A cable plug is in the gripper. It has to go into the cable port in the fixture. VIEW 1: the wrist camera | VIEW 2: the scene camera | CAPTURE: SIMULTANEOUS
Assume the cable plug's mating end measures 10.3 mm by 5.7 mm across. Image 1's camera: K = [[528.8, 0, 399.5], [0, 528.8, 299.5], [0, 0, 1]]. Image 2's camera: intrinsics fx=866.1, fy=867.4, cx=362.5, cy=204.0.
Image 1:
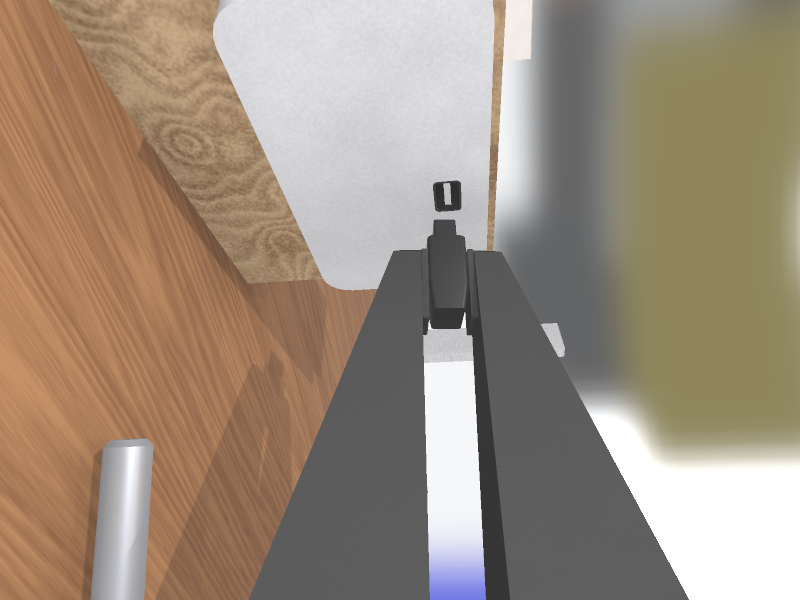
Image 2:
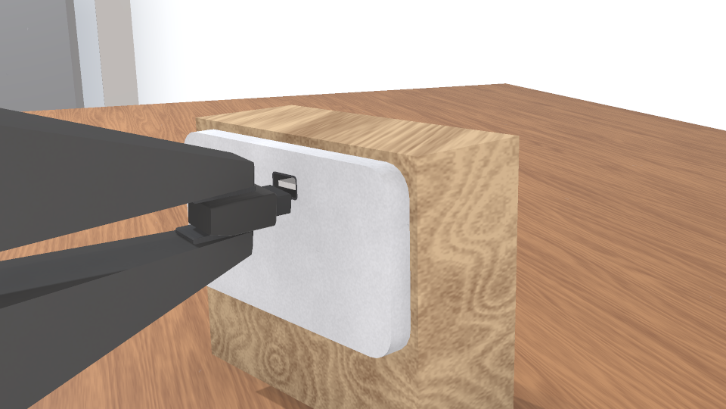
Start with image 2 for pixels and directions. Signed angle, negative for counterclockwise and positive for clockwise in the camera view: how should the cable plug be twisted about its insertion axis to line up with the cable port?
-7.5°
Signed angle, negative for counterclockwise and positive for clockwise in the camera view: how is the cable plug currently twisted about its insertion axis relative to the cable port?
7.5°
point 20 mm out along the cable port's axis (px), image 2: (227, 197)
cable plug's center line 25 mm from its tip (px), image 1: (447, 312)
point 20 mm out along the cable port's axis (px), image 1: (451, 259)
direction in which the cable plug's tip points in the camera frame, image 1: [0.00, -0.87, 0.50]
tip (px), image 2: (280, 198)
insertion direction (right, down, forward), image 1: [0.00, -0.87, 0.50]
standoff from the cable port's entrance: 6.4 mm
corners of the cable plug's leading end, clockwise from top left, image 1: (433, 218), (455, 218), (451, 242), (431, 242)
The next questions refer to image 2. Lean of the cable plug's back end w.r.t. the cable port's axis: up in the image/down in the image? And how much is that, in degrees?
up, 0.1 degrees
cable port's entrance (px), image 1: (447, 196)
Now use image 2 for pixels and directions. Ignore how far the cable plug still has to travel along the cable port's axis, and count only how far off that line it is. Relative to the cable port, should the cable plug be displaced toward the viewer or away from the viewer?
Away from the viewer
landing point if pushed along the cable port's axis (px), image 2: (298, 194)
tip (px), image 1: (443, 230)
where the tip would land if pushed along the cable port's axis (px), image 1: (442, 212)
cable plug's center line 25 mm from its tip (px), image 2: (204, 214)
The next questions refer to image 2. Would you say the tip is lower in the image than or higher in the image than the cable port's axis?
lower
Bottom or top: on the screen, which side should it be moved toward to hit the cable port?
top
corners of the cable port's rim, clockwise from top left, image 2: (273, 173), (295, 178), (296, 198), (274, 192)
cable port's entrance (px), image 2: (284, 185)
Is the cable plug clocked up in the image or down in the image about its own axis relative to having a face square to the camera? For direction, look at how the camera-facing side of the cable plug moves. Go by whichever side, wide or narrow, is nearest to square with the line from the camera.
down
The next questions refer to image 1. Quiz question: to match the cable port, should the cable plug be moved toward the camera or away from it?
Toward it
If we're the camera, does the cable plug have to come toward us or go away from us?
toward us
